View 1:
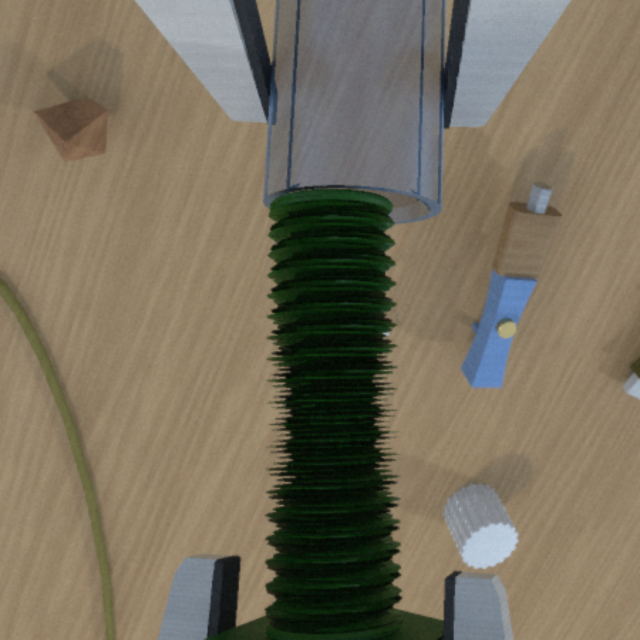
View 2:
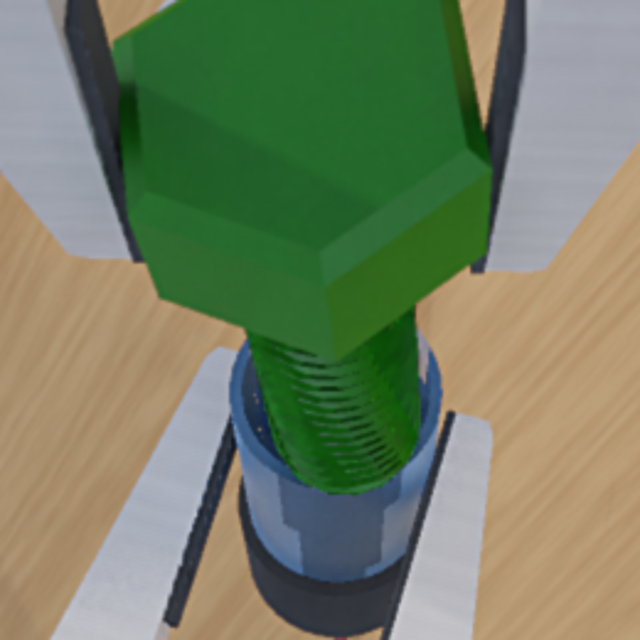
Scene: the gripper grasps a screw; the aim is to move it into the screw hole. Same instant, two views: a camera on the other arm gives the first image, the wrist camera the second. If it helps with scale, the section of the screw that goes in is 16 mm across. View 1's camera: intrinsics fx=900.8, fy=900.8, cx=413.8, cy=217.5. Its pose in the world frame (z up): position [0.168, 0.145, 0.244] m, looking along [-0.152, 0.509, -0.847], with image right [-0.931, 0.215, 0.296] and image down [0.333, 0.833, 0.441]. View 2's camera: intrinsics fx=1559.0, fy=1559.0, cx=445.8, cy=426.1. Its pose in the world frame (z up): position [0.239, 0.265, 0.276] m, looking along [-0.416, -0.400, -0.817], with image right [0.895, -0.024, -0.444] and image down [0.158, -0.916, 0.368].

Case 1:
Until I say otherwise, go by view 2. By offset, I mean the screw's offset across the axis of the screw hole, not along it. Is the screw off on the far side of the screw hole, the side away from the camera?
No
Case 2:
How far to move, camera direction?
4.7 mm away from the camera.
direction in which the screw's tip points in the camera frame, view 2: [0.00, 0.36, 0.93]
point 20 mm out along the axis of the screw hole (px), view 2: (334, 309)
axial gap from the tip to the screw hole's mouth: 0.05 cm
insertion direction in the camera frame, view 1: [0.03, -0.98, 0.21]
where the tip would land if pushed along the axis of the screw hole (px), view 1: (331, 199)
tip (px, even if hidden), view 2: (347, 428)
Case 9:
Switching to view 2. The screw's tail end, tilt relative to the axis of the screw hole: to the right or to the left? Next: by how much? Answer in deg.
left, 3°
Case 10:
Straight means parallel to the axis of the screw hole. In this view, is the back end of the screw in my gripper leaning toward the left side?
Yes
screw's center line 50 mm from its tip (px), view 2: (311, 191)
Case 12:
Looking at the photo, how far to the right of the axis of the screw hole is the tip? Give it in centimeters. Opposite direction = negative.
0.11
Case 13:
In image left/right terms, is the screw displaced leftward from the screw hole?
No
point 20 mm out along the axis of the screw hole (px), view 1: (346, 362)
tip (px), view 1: (331, 203)
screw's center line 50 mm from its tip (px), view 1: (334, 633)
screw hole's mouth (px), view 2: (336, 389)
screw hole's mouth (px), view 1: (352, 207)
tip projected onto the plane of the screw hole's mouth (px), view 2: (347, 429)
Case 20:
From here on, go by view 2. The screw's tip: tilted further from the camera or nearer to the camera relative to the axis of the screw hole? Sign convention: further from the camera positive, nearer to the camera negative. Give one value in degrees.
0
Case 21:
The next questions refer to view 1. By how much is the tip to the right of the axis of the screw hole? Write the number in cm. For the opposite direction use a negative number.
-0.27
